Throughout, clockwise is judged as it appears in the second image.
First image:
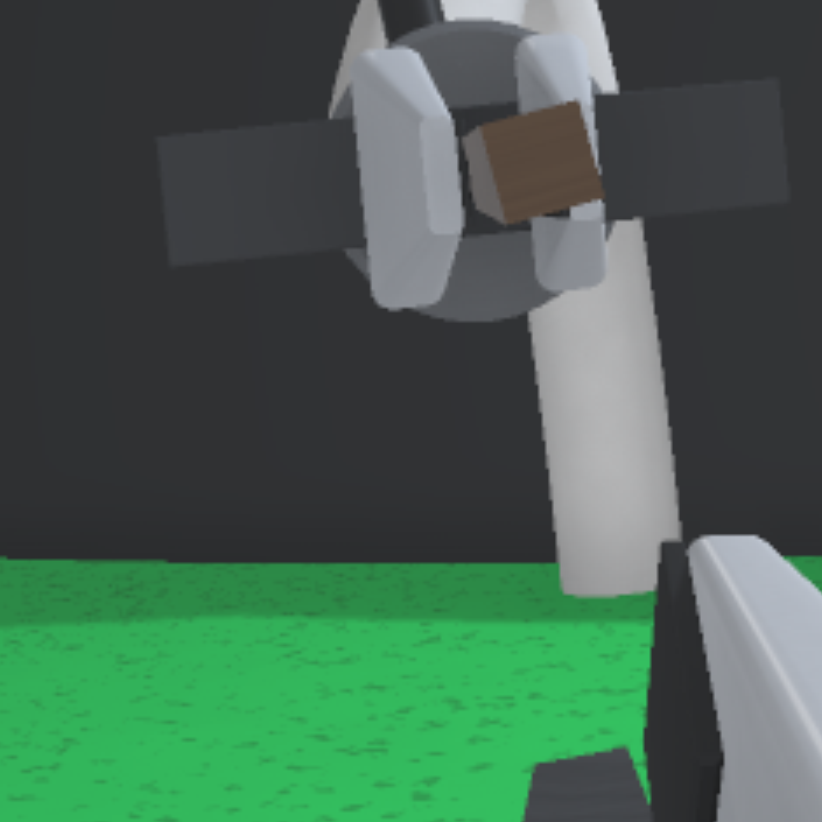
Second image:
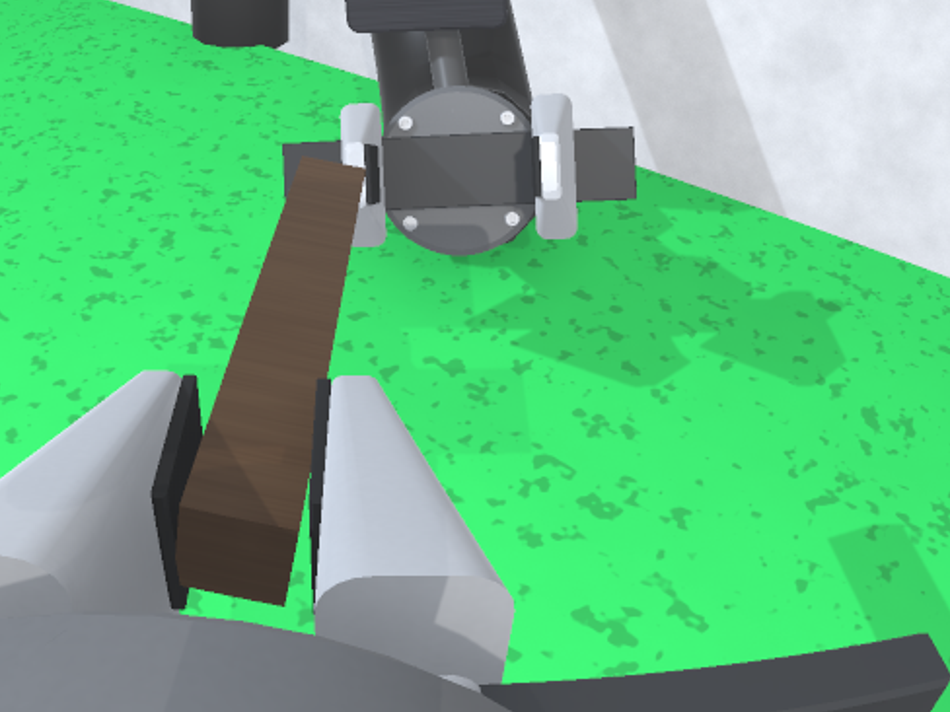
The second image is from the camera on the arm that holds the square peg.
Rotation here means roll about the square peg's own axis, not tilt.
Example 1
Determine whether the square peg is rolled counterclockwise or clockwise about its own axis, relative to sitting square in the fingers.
clockwise

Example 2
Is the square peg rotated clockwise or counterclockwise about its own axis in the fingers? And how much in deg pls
clockwise, 10 degrees
